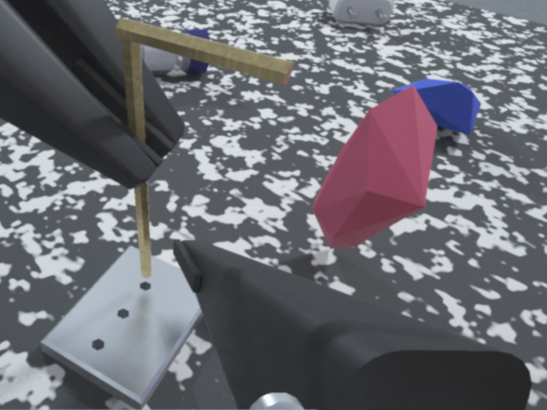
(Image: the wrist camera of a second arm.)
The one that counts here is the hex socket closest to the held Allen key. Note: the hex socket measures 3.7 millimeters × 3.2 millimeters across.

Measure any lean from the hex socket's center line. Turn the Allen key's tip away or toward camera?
toward
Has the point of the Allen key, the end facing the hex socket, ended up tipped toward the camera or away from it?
Away from it
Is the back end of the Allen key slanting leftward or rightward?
It slants leftward.
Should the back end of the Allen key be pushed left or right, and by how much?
Right, 4.5°
